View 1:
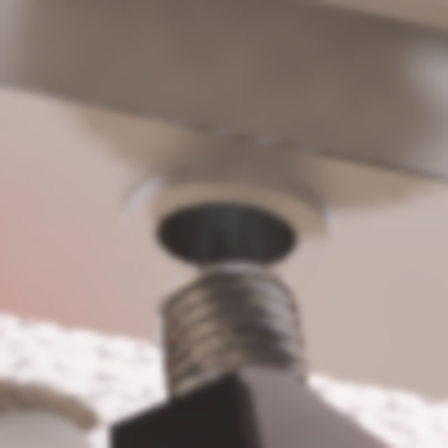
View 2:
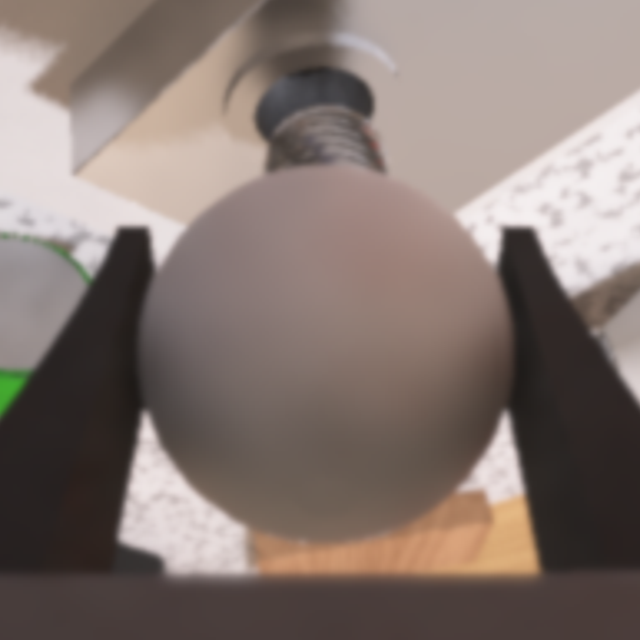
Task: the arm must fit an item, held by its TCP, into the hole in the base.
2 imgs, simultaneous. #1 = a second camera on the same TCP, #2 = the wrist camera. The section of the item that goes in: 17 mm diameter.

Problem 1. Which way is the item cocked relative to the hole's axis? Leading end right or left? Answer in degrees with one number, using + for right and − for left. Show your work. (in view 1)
Leading end at (224, 308)
10 mm back along its center line: (233, 370)
If it were straight, that would be at (216, 384)
The difference has a component of 15.5 px right
At about 8.6 px/mm, that's 15.5 / 8.6 = 1.8 mm
Its rear end leans asin(1.8 / 10) = 10° that way, so its leading end points left
Final answer: -10
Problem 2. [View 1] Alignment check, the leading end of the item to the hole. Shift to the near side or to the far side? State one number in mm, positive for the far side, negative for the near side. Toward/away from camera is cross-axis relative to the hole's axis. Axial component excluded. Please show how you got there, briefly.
View 1: leading end at (224, 308), hole at (225, 238)
View 2: leading end at (326, 158), hole at (315, 113)
Let g be the gap along the axis, d the offset away from view 1's camera, and s the offset to the right in view 1
s ≈ 0.8 mm
In view 1 it looks 8.2 mm out along the axis: 0.87 g + 0.48 d = 8.2
In view 2 it looks 0.2 mm across the axis (right is positive): 0.76 d + 0.65 s = 0.2
Solving: g = 9.7 mm, d = -0.4 mm
Final answer: 0.4
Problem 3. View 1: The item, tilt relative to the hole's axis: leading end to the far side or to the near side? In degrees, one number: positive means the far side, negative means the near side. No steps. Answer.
18
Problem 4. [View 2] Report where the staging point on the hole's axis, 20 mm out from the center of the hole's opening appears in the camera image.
(339, 221)
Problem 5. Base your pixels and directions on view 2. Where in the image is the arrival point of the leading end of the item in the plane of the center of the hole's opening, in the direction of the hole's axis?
(314, 108)
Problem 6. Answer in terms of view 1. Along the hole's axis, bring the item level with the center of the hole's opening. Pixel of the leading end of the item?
(232, 237)
